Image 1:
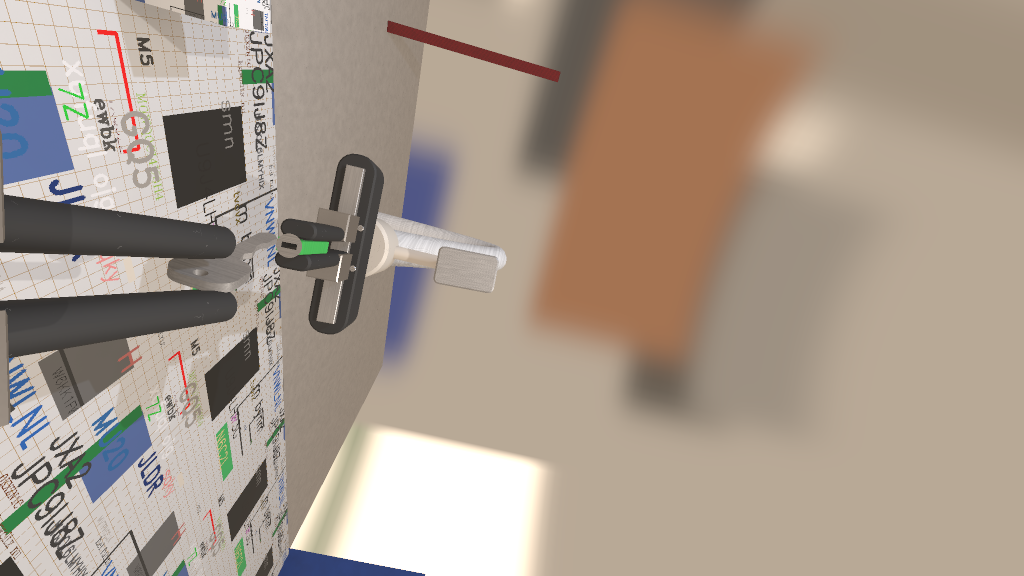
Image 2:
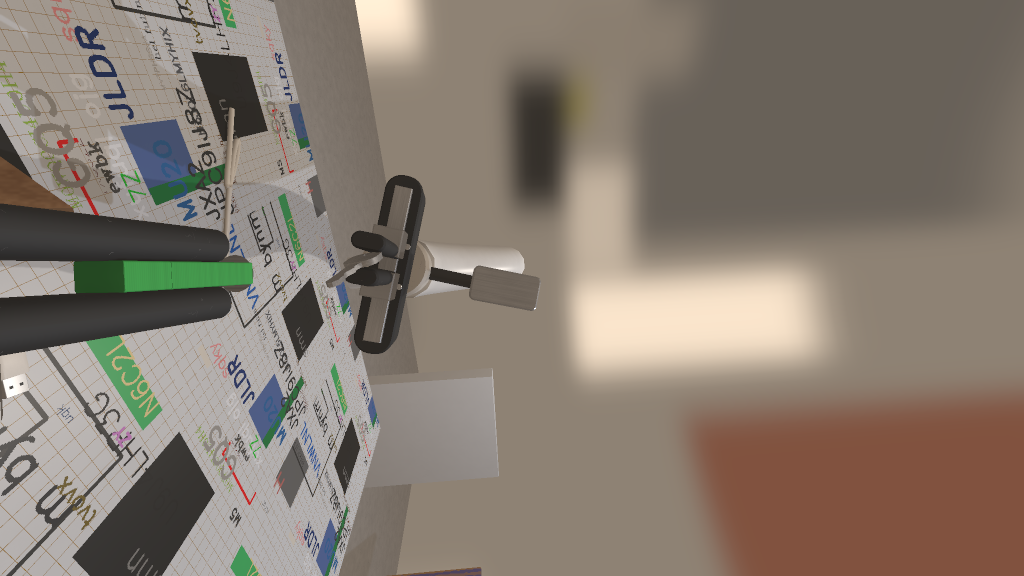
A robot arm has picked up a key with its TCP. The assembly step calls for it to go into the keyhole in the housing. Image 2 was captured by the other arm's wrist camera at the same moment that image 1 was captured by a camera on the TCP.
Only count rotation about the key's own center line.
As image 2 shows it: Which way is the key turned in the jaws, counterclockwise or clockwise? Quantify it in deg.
22 degrees counterclockwise
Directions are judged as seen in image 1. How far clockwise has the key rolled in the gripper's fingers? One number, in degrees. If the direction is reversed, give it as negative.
22
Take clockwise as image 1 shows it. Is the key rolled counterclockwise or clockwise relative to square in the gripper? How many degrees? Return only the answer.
22 degrees clockwise
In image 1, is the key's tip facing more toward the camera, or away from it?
away
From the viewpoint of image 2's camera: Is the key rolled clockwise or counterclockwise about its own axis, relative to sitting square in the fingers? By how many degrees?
22 degrees counterclockwise
